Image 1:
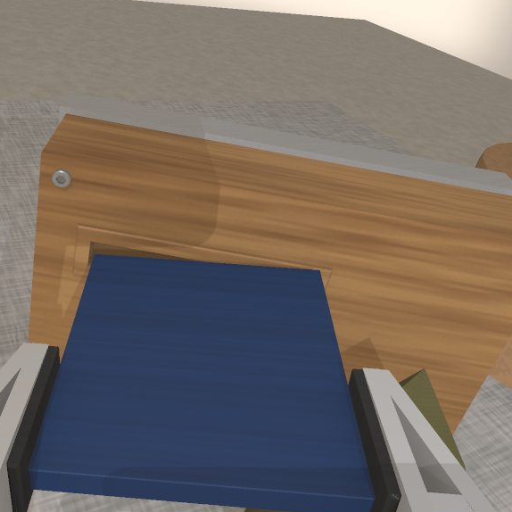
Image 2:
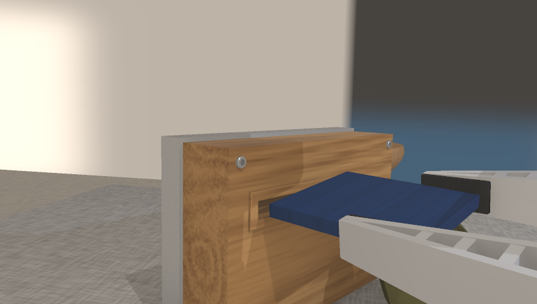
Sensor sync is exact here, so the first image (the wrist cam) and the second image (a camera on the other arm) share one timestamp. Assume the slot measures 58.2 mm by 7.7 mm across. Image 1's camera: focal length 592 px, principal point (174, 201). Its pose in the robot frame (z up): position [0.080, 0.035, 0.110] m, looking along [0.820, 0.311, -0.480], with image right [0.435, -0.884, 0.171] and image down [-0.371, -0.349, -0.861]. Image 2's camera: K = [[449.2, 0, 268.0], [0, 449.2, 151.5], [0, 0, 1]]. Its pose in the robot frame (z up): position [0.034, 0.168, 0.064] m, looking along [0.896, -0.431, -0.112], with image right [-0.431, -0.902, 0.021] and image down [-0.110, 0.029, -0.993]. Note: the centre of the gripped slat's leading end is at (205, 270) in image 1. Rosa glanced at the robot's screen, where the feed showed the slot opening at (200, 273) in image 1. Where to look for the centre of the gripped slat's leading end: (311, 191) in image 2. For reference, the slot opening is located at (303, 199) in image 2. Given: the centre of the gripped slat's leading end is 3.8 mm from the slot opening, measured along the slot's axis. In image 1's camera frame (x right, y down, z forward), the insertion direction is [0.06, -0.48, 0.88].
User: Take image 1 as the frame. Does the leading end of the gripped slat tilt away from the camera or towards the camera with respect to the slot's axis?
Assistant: Towards

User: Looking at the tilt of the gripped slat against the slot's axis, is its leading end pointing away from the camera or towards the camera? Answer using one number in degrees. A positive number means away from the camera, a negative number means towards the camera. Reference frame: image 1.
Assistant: -2

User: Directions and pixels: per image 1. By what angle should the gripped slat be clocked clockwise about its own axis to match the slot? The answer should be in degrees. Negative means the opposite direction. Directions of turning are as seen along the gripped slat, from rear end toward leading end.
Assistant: 7

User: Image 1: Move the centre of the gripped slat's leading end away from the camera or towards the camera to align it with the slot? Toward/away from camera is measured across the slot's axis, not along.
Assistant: Away

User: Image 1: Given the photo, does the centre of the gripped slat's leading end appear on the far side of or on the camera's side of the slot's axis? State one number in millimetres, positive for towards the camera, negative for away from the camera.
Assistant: 4
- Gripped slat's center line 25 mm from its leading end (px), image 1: (203, 341)
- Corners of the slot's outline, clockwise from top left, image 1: (90, 241), (313, 281), (305, 304), (87, 265)
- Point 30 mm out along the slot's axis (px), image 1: (196, 354)
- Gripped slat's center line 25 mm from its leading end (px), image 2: (362, 203)
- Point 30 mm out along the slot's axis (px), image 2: (364, 211)
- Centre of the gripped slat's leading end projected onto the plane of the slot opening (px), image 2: (304, 190)
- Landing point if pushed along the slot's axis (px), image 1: (205, 261)
